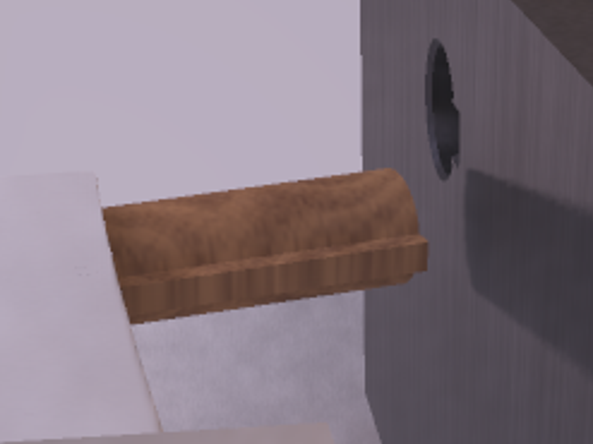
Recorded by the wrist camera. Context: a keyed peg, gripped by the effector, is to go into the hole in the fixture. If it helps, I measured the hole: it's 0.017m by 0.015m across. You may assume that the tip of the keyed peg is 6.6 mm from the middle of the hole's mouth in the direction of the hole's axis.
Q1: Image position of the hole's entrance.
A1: (439, 110)
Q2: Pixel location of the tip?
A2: (394, 226)
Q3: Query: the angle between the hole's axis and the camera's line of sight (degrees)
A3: 79
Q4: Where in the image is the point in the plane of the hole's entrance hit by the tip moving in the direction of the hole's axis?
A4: (453, 220)
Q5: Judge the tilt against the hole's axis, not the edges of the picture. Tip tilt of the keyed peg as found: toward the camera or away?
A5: As found, the tip is tilted 14° away from the camera.
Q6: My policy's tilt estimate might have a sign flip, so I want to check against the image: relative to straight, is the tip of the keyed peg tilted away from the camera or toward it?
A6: The tip is tilted away from the camera.
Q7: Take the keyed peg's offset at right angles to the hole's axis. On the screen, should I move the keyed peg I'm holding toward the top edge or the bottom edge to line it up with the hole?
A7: top
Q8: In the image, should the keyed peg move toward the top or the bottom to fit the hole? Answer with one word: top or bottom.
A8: top
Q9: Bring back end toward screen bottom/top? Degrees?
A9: Toward screen top, 2°
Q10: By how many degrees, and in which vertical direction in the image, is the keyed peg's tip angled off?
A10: 2° up
